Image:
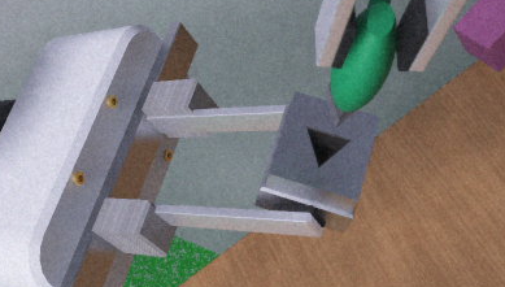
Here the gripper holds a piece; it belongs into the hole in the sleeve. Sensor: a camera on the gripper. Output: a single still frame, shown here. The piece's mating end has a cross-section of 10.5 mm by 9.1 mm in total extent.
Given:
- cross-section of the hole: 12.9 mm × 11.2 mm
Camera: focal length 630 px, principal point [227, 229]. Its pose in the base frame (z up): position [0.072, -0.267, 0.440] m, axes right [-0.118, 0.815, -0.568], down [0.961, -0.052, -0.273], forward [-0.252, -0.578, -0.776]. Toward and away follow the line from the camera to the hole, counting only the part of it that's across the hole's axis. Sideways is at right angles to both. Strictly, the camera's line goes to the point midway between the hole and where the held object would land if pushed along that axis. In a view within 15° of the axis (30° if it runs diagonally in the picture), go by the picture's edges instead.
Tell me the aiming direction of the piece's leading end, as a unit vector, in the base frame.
[0.09, -0.61, -0.79]

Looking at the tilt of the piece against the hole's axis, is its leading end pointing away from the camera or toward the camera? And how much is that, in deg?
0°

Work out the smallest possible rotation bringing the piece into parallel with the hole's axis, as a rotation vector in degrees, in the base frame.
[0, 0, 0]

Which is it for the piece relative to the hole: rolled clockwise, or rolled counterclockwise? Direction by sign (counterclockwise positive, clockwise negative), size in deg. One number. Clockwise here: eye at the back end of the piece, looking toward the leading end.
0
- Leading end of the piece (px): [340, 110]
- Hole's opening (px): [325, 144]
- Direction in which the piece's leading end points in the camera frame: [-0.06, 0.33, 0.94]
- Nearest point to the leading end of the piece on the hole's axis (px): [340, 111]
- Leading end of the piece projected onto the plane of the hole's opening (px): [326, 143]
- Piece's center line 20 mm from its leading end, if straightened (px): [359, 68]
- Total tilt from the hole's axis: 0°
